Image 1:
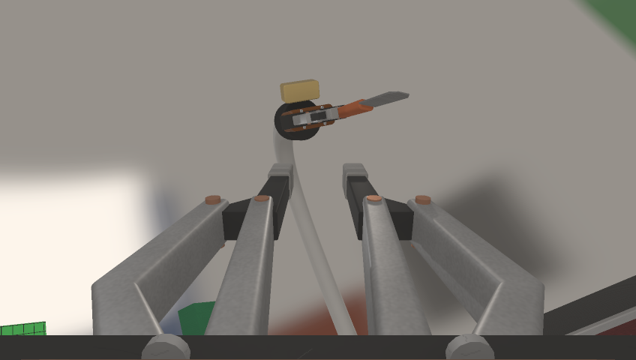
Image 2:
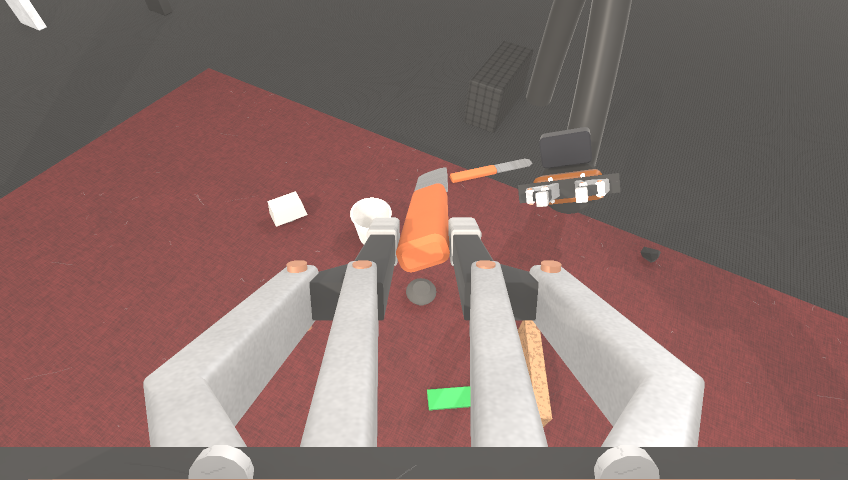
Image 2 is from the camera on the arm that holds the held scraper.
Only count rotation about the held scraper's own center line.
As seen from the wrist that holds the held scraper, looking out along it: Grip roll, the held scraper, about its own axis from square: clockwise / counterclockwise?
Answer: counterclockwise

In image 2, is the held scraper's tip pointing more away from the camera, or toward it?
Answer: away

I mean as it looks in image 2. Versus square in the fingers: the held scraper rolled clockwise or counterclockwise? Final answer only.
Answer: counterclockwise
